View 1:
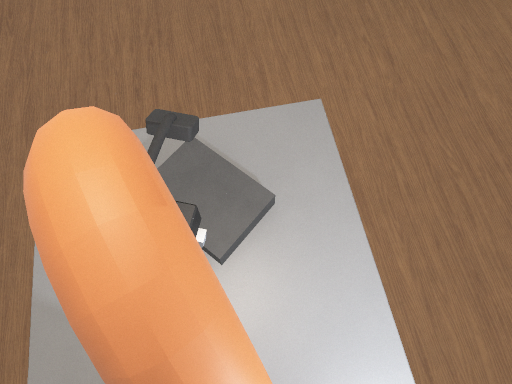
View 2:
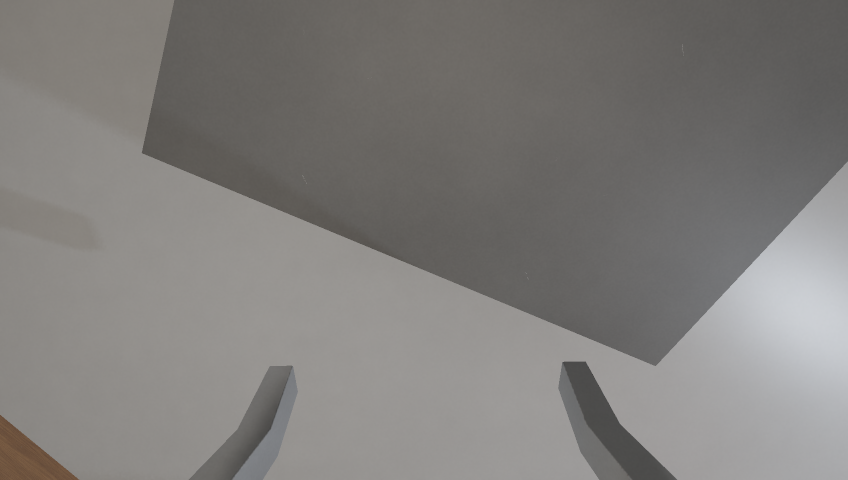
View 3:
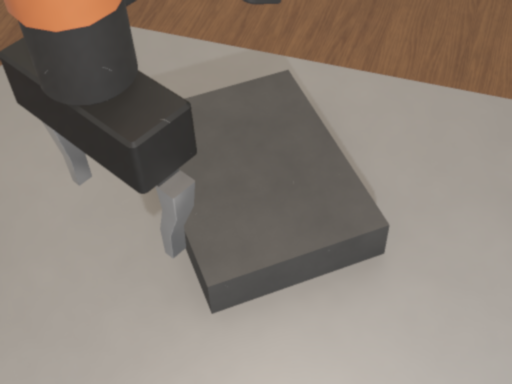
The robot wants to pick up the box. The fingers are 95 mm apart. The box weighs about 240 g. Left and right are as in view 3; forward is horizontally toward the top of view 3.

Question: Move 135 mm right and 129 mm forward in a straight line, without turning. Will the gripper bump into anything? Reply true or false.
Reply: false
